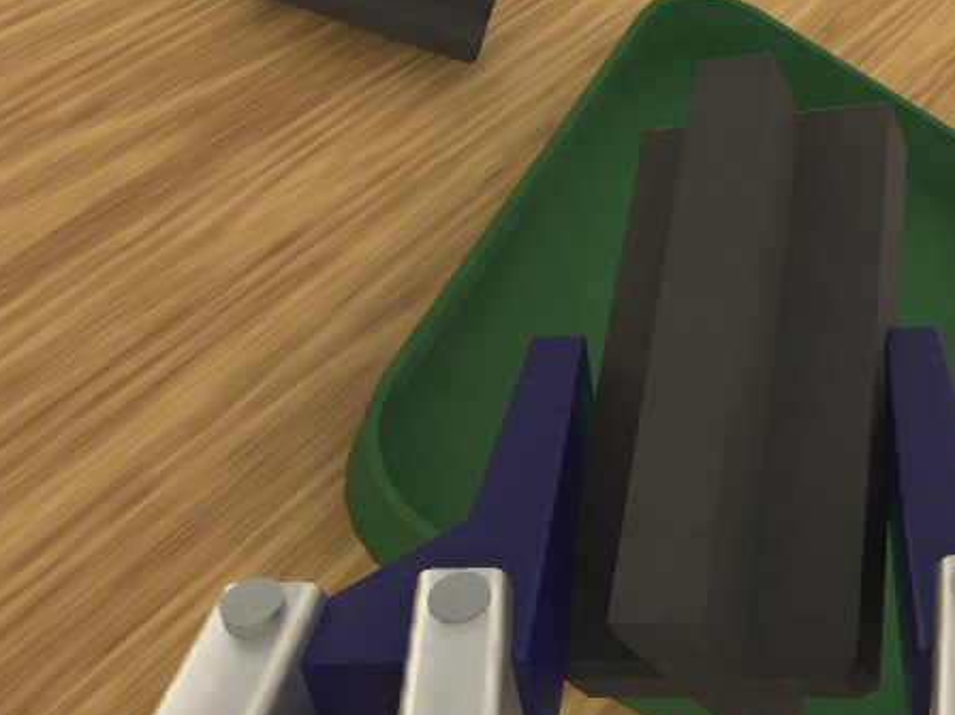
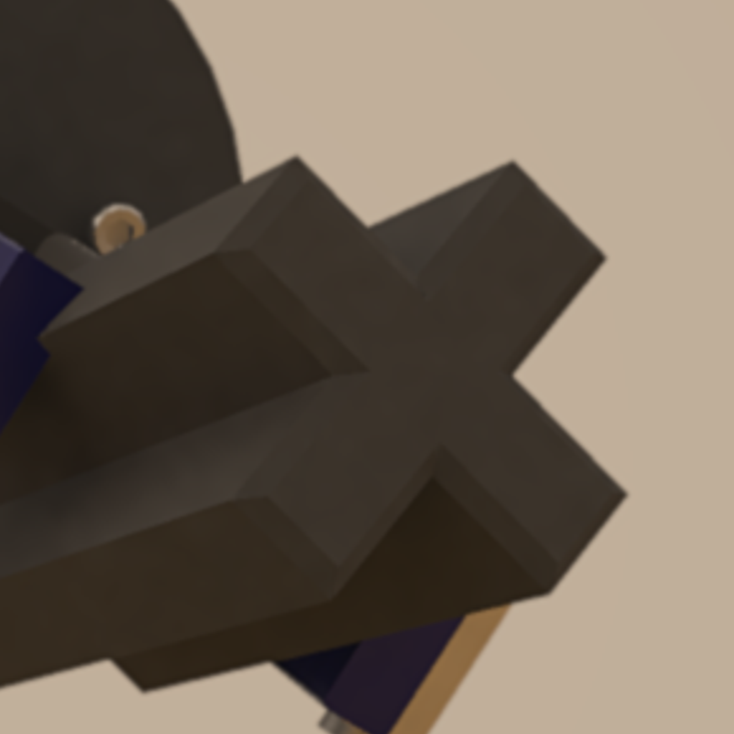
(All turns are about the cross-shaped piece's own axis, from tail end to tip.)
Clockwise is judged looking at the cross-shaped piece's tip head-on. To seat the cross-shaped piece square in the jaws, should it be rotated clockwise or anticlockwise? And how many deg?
16° anticlockwise
